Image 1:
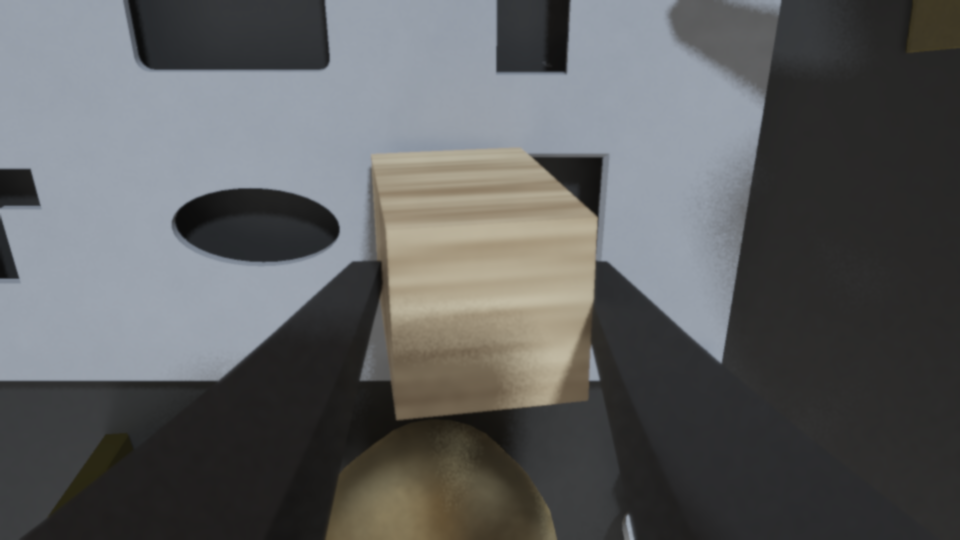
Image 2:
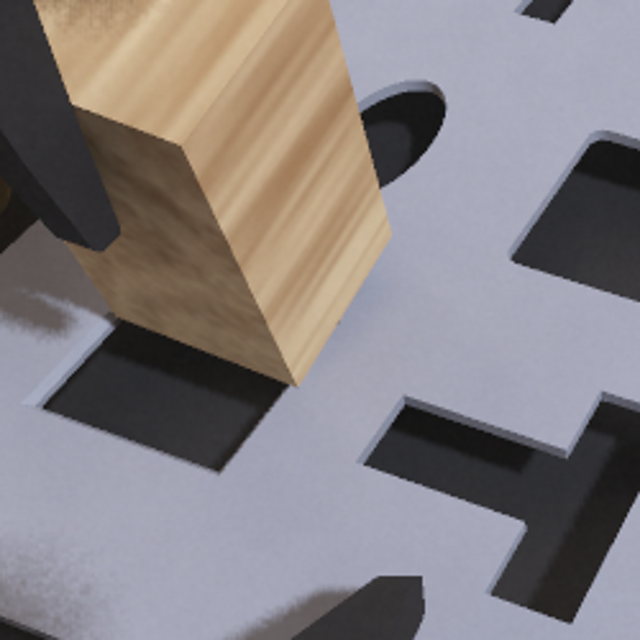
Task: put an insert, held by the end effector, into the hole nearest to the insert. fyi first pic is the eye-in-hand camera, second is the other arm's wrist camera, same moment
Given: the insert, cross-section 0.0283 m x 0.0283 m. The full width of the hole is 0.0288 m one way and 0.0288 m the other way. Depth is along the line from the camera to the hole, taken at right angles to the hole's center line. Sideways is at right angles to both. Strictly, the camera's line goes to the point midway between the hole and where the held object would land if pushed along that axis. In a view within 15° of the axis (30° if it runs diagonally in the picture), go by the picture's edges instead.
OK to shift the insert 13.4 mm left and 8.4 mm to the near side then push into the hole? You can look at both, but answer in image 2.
No. Swing the insert's rear end 4° right and 10° to the far side, pivoting on its leading end. Then make that move, and slide it straight in.
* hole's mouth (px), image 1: (527, 228)
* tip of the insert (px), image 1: (448, 222)
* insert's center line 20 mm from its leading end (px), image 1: (464, 257)
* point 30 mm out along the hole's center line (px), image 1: (537, 298)
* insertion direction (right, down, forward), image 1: [0.00, -0.44, 0.90]
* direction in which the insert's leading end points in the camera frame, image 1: [-0.17, -0.35, 0.92]
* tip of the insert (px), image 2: (257, 274)
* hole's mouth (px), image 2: (186, 360)
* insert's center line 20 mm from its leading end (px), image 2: (212, 177)
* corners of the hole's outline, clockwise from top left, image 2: (159, 266), (331, 323), (217, 467), (31, 401)
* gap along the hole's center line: 3.8 mm
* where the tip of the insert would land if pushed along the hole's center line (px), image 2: (264, 294)
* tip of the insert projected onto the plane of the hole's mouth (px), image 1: (449, 215)

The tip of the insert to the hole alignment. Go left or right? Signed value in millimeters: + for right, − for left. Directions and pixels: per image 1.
15.5
